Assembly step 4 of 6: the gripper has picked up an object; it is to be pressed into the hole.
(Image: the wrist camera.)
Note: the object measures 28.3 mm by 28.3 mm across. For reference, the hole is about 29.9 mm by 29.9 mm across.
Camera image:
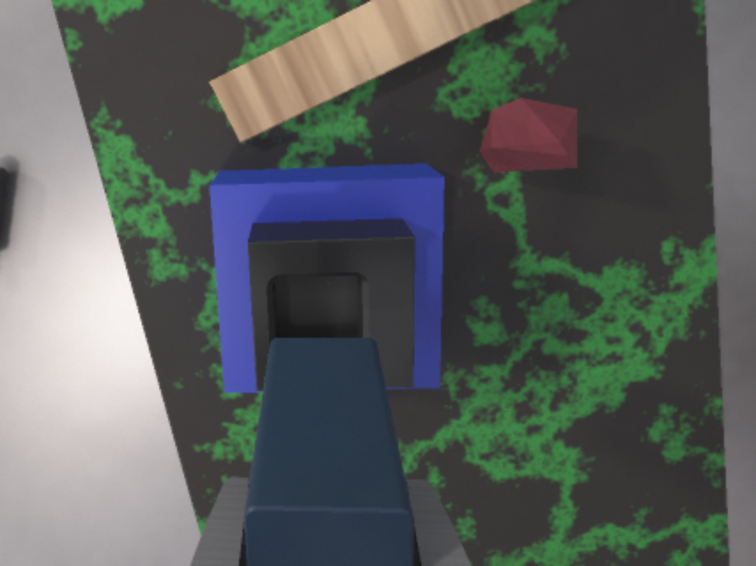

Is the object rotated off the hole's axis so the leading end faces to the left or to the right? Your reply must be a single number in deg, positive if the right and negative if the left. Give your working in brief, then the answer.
Leading end at [324, 384]
30 mm back along its center line: [326, 476]
If it were straight, that would be at [332, 474]
The difference has a component of 5.8 px to the left
At about 4.73 px/mm, that's 5.8 / 4.73 = 1.2 mm
Its back end leans asin(1.2 / 30) = 2° that way, so its leading end points to the right
=> 2
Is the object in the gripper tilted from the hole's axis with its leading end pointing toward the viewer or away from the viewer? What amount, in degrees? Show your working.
Leading end at [324, 384]
30 mm back along its center line: [326, 476]
If it were straight, that would be at [332, 474]
The difference has a component of 1.3 px away from the viewer
At about 4.07 px/mm, that's 1.3 / 4.07 = 0.3 mm
Its back end leans asin(0.3 / 30) = 1° that way, so its leading end points toward the viewer
=> toward, 1°
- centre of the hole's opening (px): [318, 320]
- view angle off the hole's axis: 29°
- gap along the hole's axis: 32.9 mm
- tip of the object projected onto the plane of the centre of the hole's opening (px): [318, 321]
